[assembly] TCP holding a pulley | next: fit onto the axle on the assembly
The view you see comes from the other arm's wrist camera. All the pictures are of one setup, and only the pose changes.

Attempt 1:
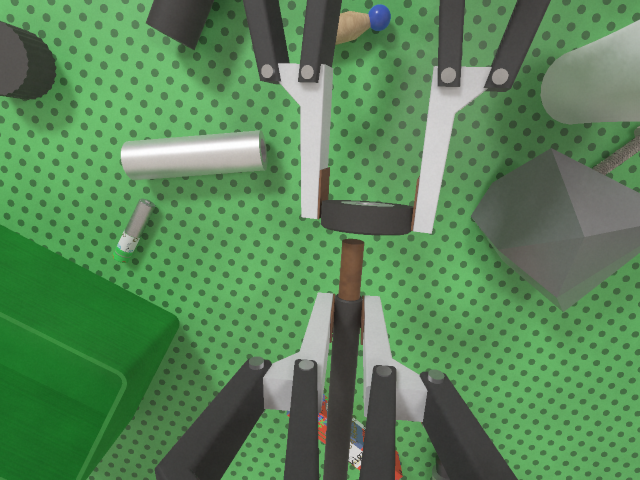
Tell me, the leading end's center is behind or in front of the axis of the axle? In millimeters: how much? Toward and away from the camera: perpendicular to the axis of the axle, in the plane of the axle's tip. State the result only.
in front, 0.3 mm
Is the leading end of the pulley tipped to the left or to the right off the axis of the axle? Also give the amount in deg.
0°
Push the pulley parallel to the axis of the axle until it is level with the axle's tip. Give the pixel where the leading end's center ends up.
(364,242)
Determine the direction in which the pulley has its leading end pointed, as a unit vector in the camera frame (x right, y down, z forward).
[-0.06, 0.98, 0.18]
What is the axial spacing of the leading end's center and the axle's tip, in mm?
5.6 mm

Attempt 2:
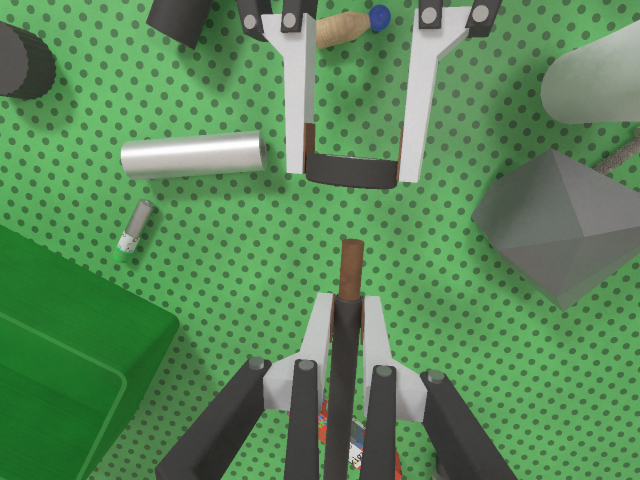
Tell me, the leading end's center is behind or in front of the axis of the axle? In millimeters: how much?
behind, 2.5 mm
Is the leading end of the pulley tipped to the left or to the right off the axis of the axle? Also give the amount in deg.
left, 2°
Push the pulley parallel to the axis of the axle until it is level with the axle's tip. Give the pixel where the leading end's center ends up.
(346,239)
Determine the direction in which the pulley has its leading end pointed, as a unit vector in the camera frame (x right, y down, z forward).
[-0.09, 0.97, 0.25]
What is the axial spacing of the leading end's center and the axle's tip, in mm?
22.3 mm
